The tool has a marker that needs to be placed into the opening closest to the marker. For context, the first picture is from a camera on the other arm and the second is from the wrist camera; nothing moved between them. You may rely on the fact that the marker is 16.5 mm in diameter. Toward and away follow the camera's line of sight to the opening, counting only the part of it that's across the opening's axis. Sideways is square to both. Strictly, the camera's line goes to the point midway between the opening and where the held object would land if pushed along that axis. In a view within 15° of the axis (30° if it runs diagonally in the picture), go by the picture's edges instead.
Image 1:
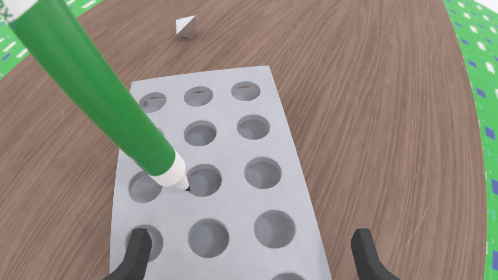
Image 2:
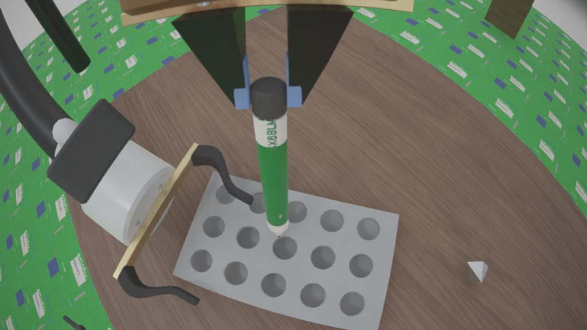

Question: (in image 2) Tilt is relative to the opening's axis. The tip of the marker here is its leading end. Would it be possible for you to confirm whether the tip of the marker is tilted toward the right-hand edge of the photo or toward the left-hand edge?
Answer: It is tilted toward the left-hand edge.
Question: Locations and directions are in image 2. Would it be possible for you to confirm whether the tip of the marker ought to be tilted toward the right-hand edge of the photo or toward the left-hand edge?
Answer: It ought to be tilted toward the right-hand edge.
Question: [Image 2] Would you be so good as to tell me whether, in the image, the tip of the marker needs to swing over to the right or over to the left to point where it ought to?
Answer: It needs to swing 2° over to the right.
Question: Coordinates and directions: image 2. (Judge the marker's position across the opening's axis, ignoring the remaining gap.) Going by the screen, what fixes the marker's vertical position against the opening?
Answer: Bring it lower
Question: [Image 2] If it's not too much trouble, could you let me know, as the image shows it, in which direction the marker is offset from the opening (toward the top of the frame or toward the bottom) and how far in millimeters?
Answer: Toward the top of the frame, 9 mm
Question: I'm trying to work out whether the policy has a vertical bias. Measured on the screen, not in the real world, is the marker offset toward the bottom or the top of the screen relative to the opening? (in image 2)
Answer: Top
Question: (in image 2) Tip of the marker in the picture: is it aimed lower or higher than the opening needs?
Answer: lower
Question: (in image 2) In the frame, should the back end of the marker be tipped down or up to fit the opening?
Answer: down
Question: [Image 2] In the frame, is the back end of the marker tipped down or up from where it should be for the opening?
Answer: up
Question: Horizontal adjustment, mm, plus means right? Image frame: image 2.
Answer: 5 mm
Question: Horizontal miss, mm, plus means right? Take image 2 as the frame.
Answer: -5 mm
